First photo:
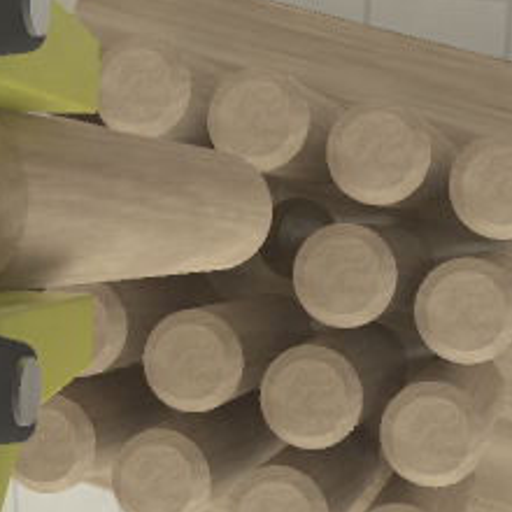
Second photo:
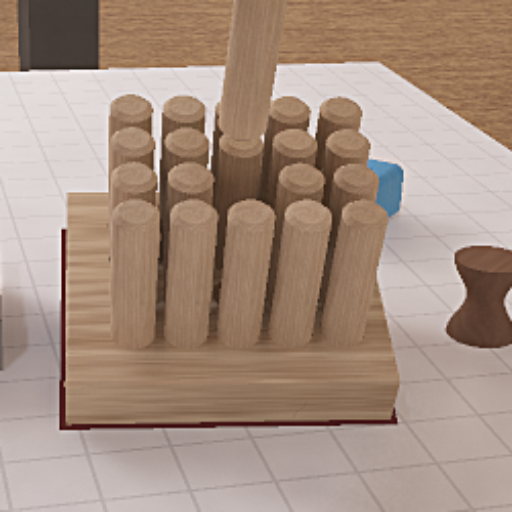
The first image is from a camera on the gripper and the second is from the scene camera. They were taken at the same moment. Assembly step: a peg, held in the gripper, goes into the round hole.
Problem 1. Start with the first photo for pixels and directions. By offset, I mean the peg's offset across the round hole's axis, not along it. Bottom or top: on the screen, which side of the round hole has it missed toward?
top
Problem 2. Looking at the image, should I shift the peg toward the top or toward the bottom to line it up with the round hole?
Shift it toward the bottom of the image.
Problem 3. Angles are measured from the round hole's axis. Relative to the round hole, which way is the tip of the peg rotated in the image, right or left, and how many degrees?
Right, 2 degrees
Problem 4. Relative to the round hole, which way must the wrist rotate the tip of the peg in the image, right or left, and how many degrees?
Left, 2 degrees
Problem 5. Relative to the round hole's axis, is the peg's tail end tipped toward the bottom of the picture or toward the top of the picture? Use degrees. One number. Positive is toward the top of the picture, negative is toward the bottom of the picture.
0
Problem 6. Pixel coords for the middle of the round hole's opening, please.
(297, 239)
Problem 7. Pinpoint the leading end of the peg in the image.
(219, 210)
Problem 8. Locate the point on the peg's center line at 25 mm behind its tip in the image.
(155, 207)
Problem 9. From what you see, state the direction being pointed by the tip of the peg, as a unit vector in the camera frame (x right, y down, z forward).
[0.22, -0.02, 0.98]
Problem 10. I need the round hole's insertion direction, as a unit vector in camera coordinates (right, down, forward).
[0.18, -0.02, 0.98]
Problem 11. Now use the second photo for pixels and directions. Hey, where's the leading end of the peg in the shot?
(241, 130)
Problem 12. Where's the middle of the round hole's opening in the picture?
(233, 294)
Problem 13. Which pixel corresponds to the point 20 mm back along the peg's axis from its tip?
(249, 78)
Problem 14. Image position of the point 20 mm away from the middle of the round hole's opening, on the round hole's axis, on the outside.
(238, 255)
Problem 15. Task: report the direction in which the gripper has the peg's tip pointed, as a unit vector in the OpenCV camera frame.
[-0.11, 0.69, 0.71]
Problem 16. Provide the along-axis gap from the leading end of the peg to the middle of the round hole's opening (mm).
80.4
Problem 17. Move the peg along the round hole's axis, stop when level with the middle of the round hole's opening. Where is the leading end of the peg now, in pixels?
(223, 305)
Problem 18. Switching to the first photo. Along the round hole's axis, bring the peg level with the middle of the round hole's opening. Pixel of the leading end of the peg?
(326, 217)
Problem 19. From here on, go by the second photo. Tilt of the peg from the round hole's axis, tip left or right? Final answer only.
left
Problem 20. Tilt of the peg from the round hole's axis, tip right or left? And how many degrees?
2° left
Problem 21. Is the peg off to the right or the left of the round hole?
It's off to the left.
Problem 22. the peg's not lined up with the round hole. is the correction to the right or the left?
to the right
